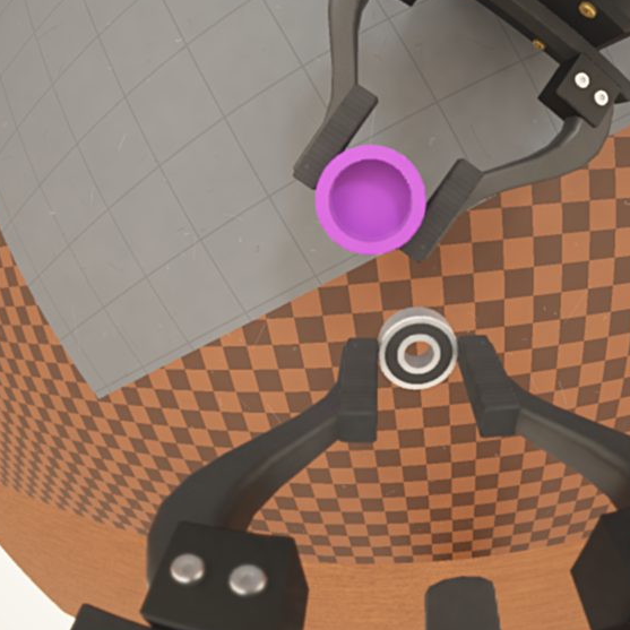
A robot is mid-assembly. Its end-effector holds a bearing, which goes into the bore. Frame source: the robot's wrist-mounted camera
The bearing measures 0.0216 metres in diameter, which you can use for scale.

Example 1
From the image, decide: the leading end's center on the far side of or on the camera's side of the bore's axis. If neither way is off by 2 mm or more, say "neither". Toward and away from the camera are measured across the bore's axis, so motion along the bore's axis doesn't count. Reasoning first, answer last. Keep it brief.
Leading end at (415, 342), bore at (370, 200)
Gap along the axis ≈ 1.8 mm
Pushed straight in, it lands at (415, 340)
Its miss has a component of 144.6 px away from the camera
Scale that way ≈ 3.52 px/mm
Offset = 144.6 / 3.52 = 41.1 mm
So: far side

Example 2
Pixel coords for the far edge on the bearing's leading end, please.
(418, 375)

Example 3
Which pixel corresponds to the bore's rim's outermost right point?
(412, 196)

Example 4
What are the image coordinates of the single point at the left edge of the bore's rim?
(328, 205)

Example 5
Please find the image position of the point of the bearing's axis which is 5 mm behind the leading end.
(417, 349)

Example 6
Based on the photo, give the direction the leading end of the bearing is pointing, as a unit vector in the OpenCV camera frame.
[-0.02, -0.18, 0.98]

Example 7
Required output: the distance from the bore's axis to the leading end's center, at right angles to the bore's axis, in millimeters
41.9
